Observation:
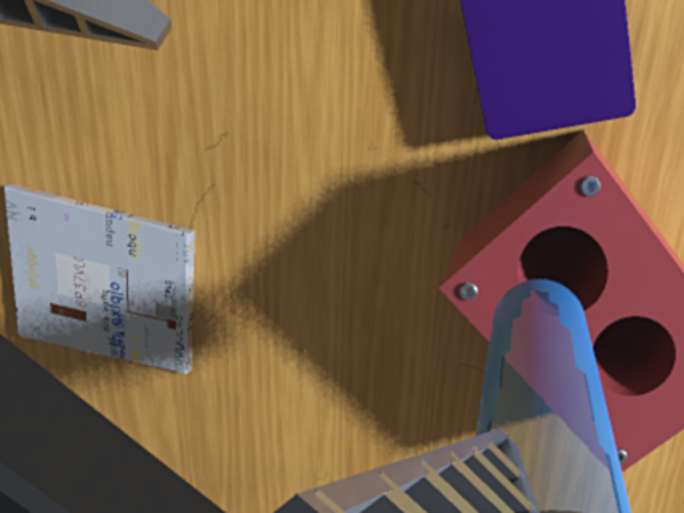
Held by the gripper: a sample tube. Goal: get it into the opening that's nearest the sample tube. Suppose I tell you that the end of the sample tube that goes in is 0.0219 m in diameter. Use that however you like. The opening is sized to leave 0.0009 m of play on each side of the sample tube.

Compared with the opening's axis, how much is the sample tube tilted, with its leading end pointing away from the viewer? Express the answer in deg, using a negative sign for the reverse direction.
2

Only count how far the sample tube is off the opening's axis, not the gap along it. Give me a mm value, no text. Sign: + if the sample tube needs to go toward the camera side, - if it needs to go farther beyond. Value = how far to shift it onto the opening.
5.6
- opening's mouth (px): (563, 272)
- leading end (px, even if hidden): (539, 324)
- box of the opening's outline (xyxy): [517, 225, 608, 316]
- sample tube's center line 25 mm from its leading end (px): (540, 361)
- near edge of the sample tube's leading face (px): (537, 283)
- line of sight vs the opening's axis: 15°
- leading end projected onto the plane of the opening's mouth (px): (539, 294)
